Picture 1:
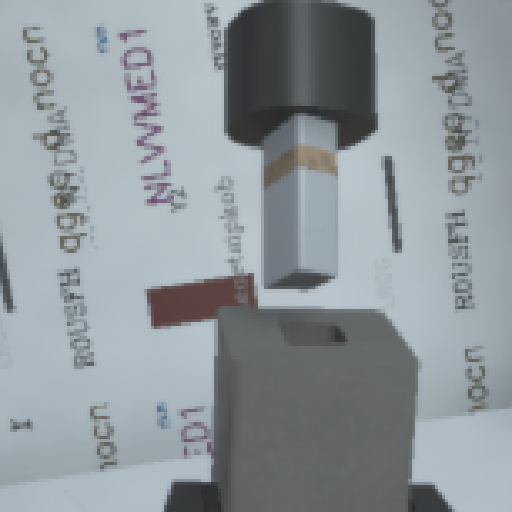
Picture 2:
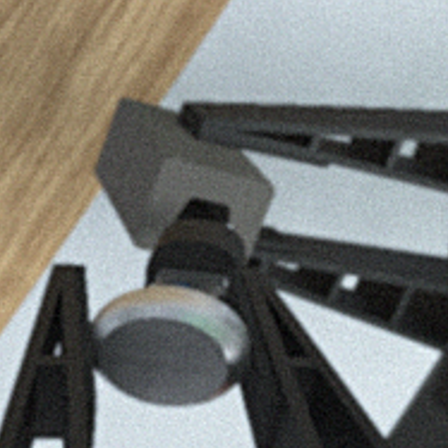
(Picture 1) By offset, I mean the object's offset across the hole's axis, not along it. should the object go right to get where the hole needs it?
yes
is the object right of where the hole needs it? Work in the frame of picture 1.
no
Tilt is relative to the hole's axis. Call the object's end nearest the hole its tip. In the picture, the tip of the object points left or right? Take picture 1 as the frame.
right
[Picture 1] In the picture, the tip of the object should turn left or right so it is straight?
left
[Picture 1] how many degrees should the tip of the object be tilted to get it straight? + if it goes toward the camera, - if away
-25°
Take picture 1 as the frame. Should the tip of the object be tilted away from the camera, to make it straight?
Yes
